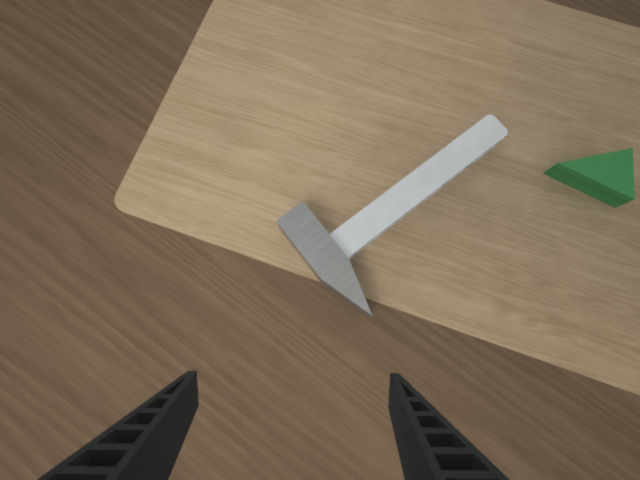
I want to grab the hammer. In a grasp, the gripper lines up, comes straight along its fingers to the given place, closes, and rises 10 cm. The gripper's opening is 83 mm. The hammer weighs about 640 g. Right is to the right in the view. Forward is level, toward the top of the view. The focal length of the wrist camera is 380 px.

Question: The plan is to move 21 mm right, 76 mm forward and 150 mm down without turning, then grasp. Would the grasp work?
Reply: Yes

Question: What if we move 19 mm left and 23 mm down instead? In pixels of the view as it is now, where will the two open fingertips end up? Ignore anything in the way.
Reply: [174, 381] and [342, 383]

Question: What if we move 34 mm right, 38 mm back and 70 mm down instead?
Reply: [287, 438] and [427, 439]

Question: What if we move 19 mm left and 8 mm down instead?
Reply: [161, 385] and [344, 387]

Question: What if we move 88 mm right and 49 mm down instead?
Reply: [381, 374] and [528, 376]

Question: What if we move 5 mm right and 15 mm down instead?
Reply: [218, 383] and [394, 385]

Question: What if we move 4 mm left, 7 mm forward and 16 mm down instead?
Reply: [200, 367] and [373, 369]
